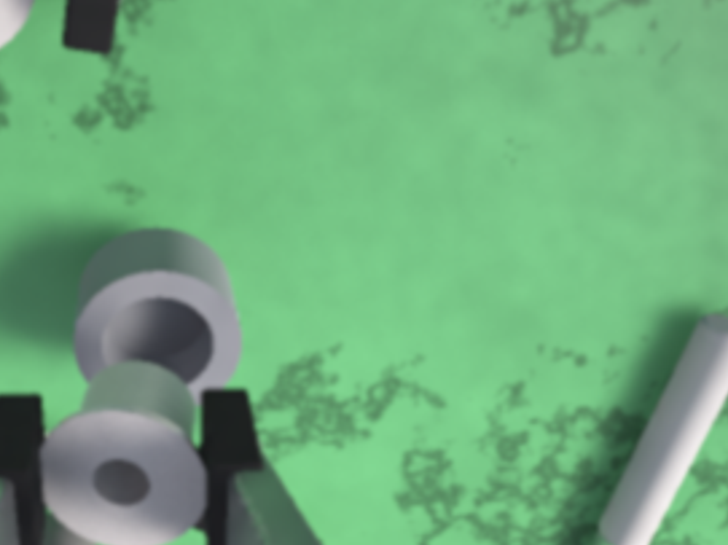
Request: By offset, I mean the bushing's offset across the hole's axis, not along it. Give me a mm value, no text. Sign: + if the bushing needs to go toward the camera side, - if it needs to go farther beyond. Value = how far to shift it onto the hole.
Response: 5.1
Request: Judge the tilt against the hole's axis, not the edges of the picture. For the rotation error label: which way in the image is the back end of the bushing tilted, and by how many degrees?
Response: Left, 9°
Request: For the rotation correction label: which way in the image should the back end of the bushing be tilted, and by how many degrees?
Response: Right, 9°
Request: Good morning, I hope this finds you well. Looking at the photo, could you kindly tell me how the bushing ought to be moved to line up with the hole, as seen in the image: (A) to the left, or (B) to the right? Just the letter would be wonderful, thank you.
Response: B
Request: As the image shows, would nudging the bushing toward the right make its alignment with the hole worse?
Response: No
